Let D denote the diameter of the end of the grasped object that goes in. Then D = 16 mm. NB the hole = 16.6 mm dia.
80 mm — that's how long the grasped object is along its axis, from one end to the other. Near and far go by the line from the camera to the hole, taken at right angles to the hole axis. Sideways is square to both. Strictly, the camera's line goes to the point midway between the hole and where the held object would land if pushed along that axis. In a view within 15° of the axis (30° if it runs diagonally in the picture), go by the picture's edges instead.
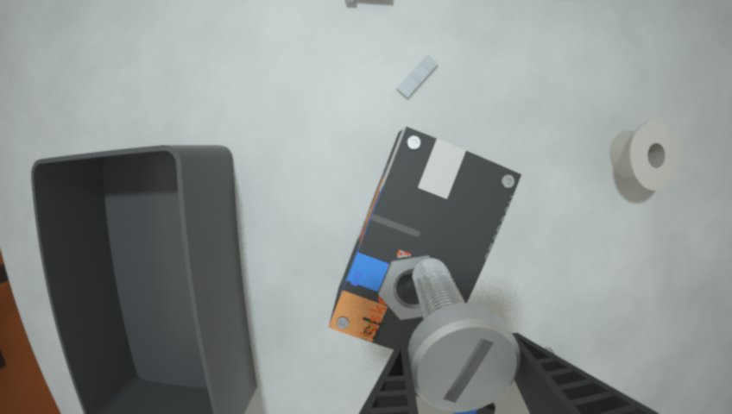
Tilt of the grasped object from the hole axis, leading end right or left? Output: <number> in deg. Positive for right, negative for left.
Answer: 1
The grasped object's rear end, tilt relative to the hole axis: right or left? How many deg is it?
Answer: 1° left
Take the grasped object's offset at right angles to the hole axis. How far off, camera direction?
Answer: 4.3 mm too close to the camera.
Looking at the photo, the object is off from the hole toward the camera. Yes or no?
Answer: Yes
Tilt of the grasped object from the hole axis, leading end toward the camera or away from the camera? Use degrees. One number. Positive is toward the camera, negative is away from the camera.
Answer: 1
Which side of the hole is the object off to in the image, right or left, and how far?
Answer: Right, 8.8 mm
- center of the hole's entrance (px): (414, 288)
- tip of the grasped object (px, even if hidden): (430, 274)
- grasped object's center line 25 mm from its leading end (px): (438, 295)
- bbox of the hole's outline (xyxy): [396, 271, 432, 305]
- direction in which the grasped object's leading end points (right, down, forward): [0.02, -0.17, 0.99]
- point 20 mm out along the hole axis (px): (419, 305)
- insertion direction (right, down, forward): [0.02, -0.14, 0.99]
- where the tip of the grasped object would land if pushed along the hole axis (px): (430, 273)
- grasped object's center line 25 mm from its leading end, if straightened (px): (438, 293)
